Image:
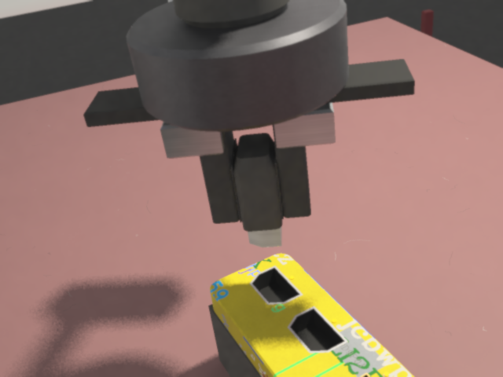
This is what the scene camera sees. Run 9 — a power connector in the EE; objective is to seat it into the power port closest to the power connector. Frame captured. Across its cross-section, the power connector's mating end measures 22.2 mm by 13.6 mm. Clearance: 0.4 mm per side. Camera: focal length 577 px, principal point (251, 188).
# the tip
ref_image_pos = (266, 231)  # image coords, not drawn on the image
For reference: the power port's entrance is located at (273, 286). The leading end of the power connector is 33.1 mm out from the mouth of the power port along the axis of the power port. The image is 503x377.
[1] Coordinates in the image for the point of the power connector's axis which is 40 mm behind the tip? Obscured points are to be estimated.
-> (254, 151)
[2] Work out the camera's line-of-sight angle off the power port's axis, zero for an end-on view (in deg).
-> 48°
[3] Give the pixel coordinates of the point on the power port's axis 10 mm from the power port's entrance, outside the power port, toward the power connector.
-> (271, 270)
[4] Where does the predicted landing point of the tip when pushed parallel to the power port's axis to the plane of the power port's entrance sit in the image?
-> (273, 288)
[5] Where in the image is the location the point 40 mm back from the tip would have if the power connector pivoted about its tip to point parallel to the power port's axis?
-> (256, 150)
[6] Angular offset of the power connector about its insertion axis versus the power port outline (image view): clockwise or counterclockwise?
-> clockwise
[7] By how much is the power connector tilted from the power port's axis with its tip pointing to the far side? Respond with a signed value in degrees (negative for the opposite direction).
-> 0
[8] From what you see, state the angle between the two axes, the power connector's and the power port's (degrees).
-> 1°
